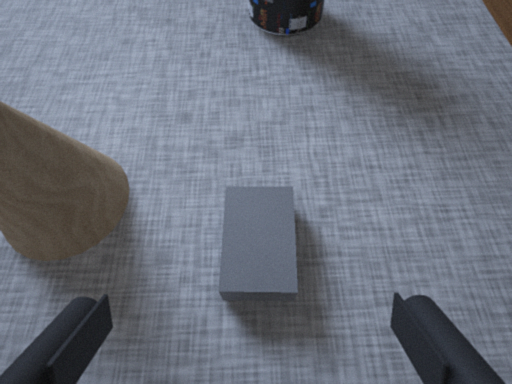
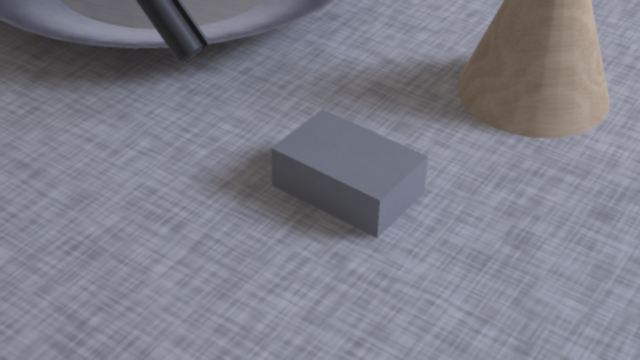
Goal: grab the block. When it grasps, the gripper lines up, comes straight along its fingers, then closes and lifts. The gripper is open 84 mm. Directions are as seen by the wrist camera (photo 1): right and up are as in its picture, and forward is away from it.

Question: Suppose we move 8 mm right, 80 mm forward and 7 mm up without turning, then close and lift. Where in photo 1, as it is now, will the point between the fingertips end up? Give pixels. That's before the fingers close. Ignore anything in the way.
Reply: (266, 243)

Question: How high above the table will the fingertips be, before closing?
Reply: 11 mm

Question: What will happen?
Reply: It's held firmly, and lifts cleanly.

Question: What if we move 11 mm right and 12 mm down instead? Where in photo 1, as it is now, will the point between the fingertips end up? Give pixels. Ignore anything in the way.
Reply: (285, 348)

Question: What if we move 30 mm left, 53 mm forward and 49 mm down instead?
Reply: (186, 375)

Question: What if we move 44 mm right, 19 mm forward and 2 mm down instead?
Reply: (373, 296)

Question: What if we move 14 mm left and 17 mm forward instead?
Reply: (211, 292)

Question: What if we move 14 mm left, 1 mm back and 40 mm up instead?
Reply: (204, 177)

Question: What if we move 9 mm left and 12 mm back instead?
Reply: (215, 327)
